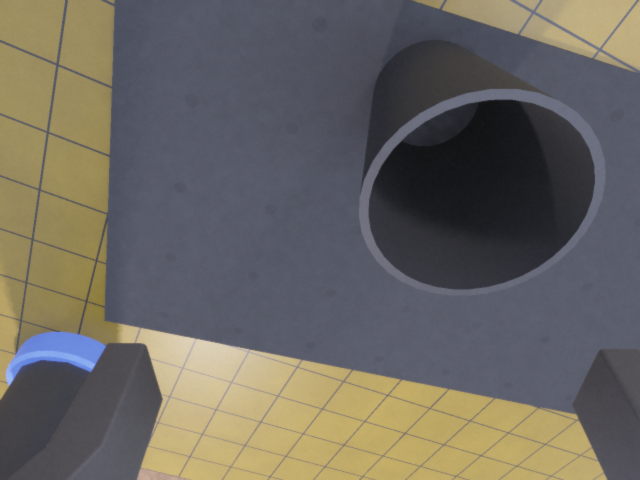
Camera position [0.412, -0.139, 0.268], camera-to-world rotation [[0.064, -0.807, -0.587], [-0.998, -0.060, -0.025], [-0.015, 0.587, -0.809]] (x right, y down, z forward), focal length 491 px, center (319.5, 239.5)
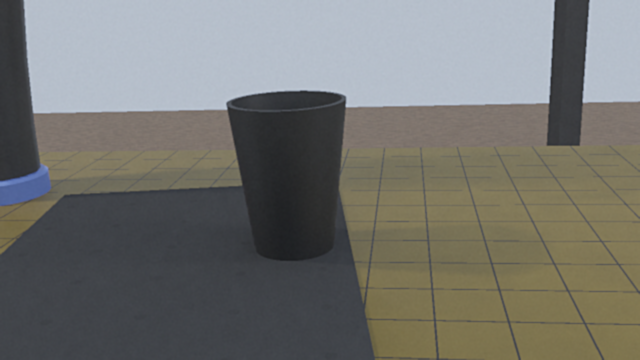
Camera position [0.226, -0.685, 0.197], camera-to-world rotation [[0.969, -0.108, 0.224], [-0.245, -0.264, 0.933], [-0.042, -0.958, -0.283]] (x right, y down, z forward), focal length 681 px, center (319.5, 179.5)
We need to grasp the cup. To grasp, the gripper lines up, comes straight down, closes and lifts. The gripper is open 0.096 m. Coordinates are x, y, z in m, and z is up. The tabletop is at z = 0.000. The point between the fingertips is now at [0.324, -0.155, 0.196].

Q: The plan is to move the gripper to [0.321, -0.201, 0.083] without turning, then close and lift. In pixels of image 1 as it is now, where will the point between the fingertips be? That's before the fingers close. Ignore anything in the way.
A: [461, 166]

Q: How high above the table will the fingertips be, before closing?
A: 0.083 m

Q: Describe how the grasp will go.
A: It's held firmly, and lifts cleanly.
